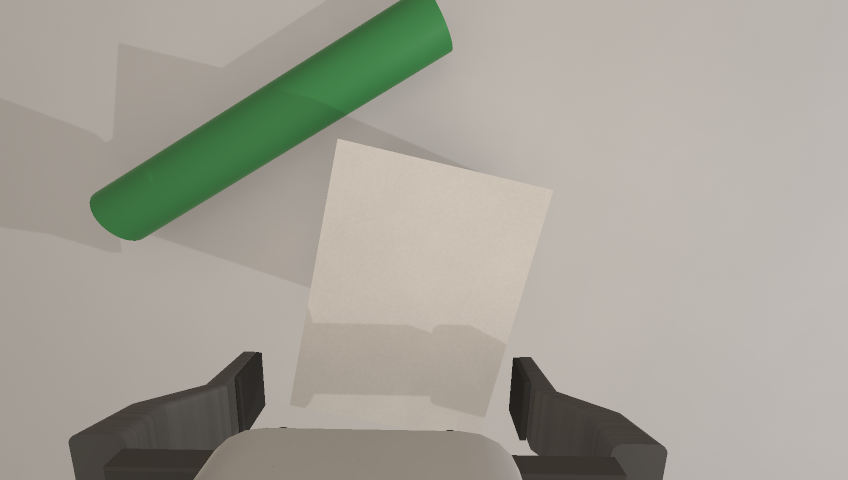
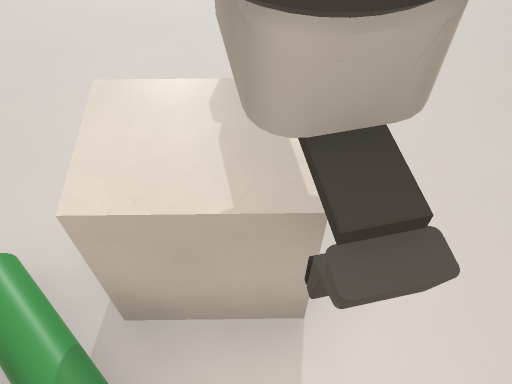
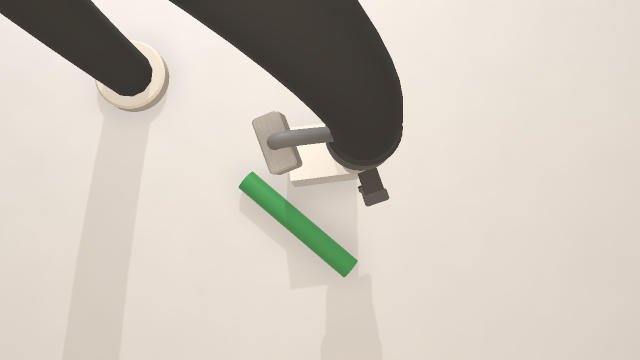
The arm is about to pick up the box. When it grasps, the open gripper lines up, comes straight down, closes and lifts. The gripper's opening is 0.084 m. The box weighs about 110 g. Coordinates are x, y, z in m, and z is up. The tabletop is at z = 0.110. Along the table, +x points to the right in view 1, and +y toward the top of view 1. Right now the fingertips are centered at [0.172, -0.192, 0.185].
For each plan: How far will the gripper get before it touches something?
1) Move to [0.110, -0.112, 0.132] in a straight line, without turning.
About 0.012 m
